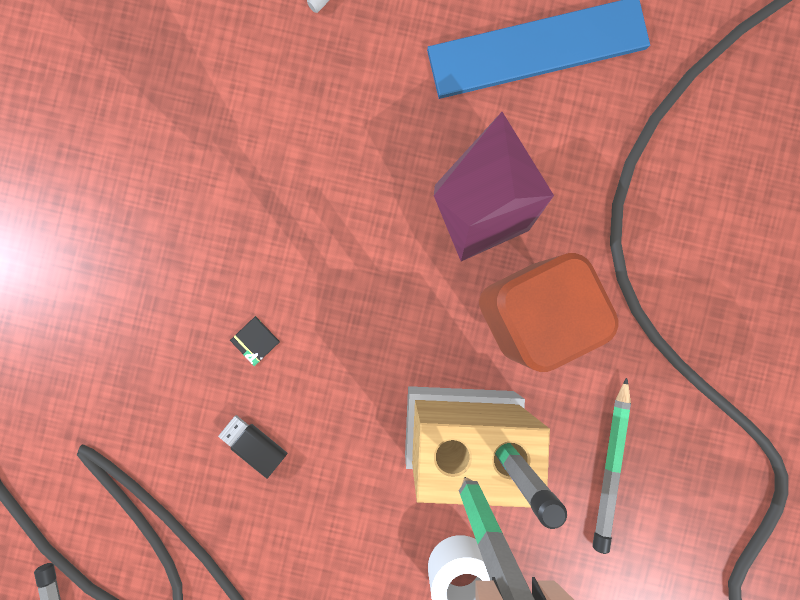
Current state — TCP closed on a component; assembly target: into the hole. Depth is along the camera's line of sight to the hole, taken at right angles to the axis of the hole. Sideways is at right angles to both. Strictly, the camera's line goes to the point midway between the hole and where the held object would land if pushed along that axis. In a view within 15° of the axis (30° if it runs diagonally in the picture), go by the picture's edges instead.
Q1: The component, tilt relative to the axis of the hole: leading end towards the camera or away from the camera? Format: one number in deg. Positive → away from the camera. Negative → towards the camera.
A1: 0

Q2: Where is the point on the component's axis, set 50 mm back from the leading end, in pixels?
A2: (493, 546)

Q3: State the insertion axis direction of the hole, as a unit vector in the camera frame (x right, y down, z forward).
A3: [0.00, 0.00, 1.00]

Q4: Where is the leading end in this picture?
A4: (465, 478)

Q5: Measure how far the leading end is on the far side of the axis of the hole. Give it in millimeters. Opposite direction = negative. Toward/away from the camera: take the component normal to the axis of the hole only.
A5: +6.3

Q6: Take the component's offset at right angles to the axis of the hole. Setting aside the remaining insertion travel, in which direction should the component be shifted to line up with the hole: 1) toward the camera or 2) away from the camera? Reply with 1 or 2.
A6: 1

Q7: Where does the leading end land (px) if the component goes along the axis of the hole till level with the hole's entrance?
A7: (462, 471)

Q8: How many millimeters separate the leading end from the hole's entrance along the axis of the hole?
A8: 7.5 mm

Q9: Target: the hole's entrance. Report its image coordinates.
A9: (452, 457)

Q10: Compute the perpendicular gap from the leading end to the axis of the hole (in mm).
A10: 6.5 mm
